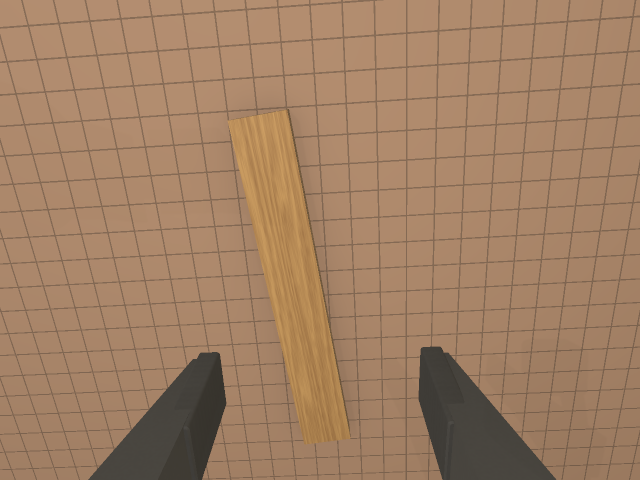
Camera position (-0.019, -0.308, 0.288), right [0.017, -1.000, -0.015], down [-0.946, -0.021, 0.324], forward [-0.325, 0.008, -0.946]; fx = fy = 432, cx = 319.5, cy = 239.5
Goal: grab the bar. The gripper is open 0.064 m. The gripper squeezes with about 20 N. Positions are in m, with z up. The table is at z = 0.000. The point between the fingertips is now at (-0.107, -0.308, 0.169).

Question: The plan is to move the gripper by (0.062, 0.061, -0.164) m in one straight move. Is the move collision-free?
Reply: No.
